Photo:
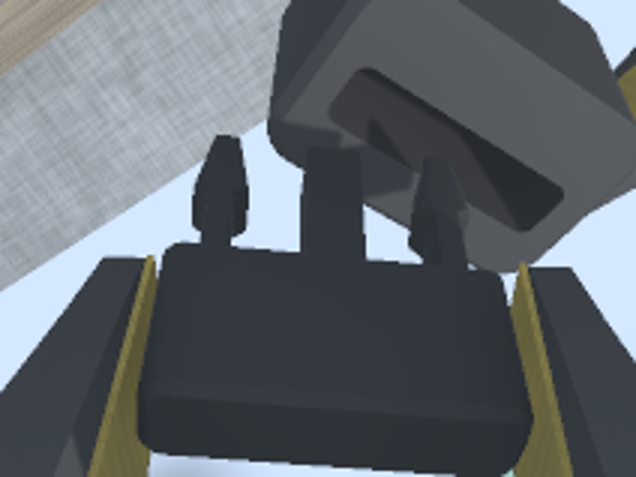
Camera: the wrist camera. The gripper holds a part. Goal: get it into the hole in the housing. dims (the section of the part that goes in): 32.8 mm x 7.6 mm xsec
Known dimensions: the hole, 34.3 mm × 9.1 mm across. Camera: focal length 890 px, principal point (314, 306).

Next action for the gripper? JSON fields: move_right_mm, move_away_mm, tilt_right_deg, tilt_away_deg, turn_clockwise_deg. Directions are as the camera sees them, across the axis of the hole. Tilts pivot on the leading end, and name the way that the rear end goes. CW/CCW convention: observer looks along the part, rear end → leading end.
{"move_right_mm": 15.5, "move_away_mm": 2.1, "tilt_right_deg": -2, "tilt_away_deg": -2, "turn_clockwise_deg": 26}
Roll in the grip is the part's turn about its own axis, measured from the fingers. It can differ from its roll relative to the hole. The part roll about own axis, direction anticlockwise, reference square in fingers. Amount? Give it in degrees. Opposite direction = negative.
-7
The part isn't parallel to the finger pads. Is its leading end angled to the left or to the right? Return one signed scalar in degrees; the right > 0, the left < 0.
-2
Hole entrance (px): (449, 155)
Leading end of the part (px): (329, 171)
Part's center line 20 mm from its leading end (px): (331, 277)
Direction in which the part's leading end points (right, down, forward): [0.00, -0.69, 0.72]
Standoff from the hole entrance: 0.0050 m
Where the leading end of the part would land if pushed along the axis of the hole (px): (330, 150)
